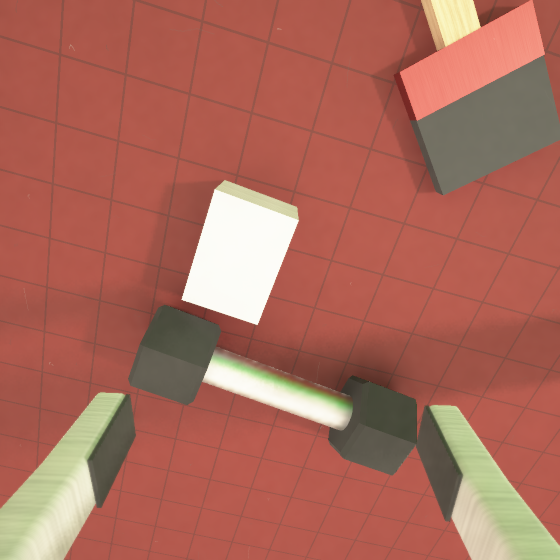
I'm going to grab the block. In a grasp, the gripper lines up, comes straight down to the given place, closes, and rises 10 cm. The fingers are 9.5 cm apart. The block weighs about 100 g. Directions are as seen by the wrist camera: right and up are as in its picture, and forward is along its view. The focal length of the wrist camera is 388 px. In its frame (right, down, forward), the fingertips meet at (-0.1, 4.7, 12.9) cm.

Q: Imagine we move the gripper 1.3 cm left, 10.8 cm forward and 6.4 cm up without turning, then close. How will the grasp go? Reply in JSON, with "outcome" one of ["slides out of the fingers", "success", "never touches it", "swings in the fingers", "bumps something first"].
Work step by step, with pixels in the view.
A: Open fingertips: (179, 249) and (335, 254)
Their height above the table: 1.4 cm
Way in: clear.
The fingers overlap it by 2.1 cm from their tips.
Width at the pads: 5.1 cm
Once gripped, the pads press on it about 15° from head-on.
Weight: about 100 g
Center of mass: (241, 252), 0.1 cm horizontally from the middle of where it's gripped
The pads can hold that.
Answer: {"outcome": "success"}

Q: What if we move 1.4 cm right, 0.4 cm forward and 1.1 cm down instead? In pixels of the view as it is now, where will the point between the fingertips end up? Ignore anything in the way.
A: (317, 448)

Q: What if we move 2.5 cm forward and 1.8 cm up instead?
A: (277, 352)

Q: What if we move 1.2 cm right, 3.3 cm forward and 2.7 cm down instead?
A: (305, 457)

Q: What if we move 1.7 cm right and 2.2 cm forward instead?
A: (320, 400)
